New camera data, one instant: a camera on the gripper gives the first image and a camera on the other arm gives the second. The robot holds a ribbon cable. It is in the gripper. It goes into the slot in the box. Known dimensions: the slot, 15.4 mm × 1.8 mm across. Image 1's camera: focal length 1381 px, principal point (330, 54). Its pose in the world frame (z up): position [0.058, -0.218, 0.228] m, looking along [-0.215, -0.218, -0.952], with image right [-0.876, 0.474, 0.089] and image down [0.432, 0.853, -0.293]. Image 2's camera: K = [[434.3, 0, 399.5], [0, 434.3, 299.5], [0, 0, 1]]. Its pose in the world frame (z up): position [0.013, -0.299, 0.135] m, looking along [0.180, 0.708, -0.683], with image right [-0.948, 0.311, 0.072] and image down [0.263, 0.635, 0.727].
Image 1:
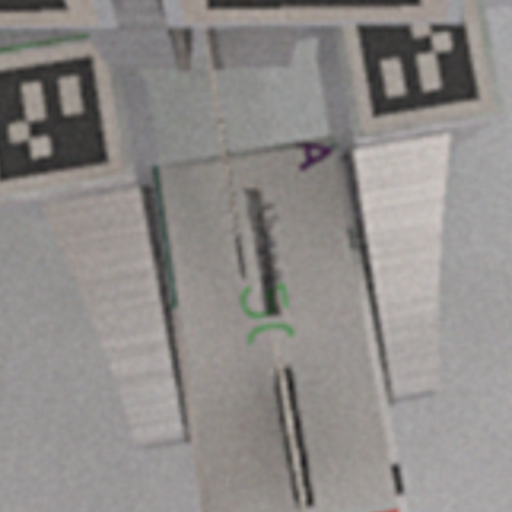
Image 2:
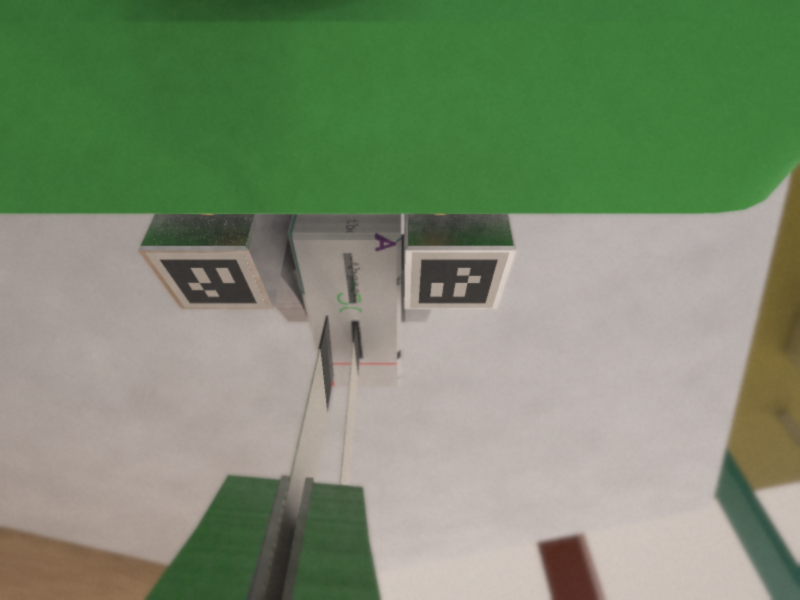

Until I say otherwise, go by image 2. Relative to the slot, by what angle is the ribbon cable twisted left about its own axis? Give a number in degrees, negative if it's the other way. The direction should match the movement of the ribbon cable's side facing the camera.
0
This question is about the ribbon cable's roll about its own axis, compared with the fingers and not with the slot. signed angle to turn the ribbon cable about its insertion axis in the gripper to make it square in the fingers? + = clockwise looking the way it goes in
+9°
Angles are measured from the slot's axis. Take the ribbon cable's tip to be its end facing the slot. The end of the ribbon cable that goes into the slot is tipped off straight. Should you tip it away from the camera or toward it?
toward
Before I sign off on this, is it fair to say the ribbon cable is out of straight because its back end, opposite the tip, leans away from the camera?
No
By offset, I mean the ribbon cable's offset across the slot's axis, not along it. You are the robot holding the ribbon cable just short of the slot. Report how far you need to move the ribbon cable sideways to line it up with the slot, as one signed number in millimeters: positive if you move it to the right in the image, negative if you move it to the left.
+2.3 mm
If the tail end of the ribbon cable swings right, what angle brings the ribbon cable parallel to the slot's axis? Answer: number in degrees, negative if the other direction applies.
2
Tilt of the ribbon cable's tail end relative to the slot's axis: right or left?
Left
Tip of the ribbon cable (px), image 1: (234, 217)
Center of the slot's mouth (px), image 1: (262, 250)
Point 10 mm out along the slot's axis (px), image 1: (259, 236)
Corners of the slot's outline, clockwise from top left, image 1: (244, 187), (259, 185), (280, 313), (265, 316)
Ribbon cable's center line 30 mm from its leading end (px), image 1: (210, 64)
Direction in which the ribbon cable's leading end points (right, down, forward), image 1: [0.01, 0.54, 0.84]
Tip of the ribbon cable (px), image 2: (330, 346)
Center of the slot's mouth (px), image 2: (350, 280)
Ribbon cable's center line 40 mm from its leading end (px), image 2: (287, 565)
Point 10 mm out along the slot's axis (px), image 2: (346, 314)
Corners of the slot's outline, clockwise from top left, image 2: (342, 254), (351, 254), (356, 304), (349, 304)
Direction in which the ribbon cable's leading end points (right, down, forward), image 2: [-0.02, -0.51, 0.86]
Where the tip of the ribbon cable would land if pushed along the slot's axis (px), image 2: (339, 277)
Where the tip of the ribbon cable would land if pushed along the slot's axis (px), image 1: (242, 245)
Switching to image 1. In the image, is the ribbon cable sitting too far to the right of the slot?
No
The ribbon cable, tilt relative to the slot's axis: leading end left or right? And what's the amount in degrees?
Right, 2 deg
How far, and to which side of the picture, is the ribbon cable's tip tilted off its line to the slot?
2° to the right
